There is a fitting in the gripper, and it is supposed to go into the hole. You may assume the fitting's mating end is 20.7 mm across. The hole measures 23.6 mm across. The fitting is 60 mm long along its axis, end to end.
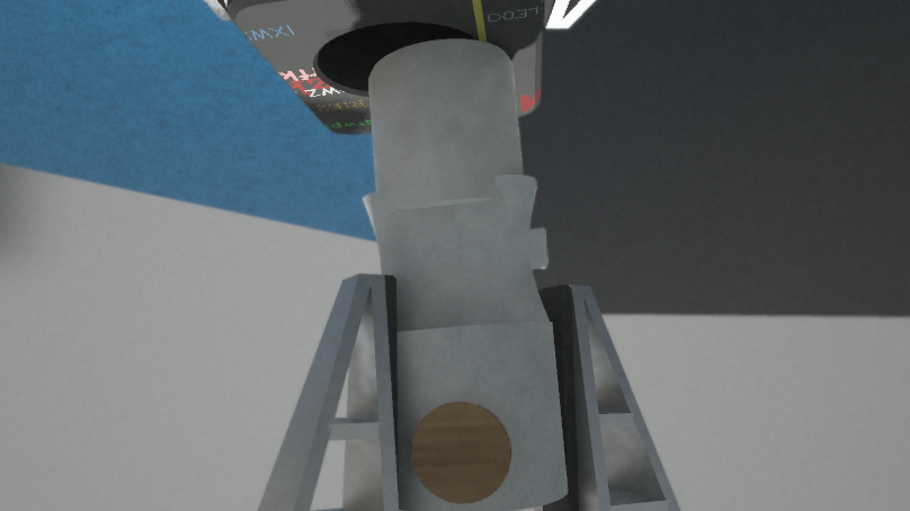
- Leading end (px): (439, 70)
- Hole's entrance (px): (400, 65)
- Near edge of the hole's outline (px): (395, 24)
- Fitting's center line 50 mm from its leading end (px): (468, 422)
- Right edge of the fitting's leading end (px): (508, 63)
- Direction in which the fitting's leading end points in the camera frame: [-0.07, -0.99, 0.09]
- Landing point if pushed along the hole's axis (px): (439, 64)
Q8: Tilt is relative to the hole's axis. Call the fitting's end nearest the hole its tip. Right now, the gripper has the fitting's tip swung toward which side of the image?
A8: Left
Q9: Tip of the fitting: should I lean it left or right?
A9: Right.
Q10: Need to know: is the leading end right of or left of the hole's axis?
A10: Right
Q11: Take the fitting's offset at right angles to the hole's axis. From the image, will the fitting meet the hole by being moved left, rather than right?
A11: Yes
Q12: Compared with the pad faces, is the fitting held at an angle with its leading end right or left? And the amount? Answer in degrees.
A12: Left, 4 degrees
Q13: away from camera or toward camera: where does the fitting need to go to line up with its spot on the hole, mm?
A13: toward camera, 0.7 mm
